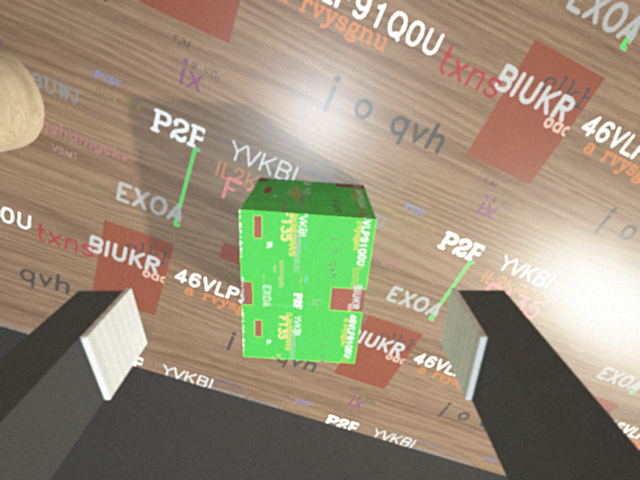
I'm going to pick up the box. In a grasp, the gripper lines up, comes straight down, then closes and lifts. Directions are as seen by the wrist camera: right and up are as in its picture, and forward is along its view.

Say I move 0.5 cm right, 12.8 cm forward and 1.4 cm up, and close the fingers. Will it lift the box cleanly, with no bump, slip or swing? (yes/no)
yes

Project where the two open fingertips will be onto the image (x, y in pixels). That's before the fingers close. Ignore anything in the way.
[245, 254] and [383, 253]
